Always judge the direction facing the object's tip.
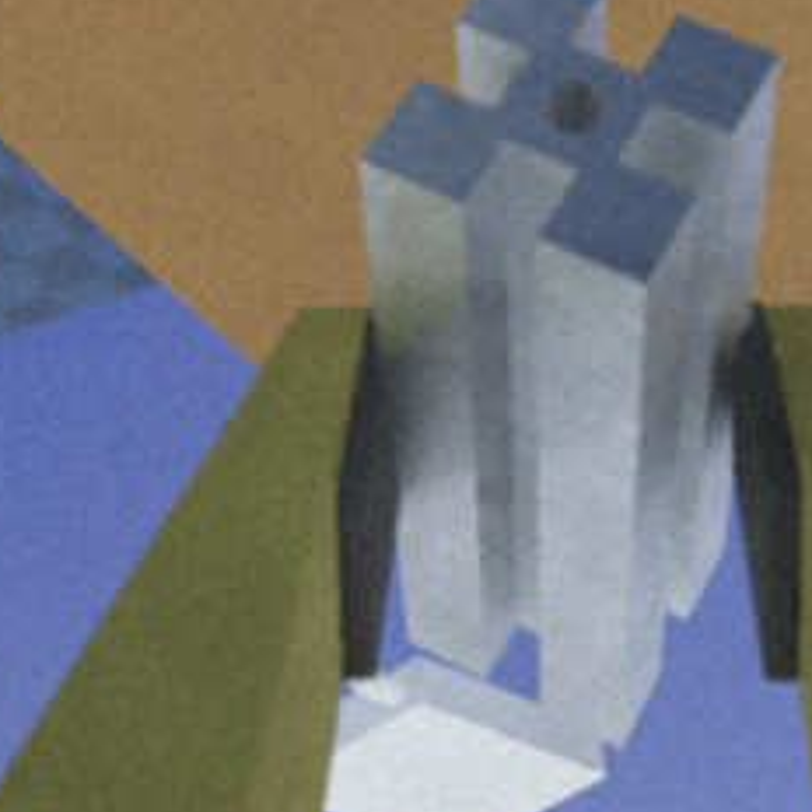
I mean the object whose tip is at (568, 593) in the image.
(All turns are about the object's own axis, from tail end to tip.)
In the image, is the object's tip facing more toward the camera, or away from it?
away
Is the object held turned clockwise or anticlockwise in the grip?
anticlockwise
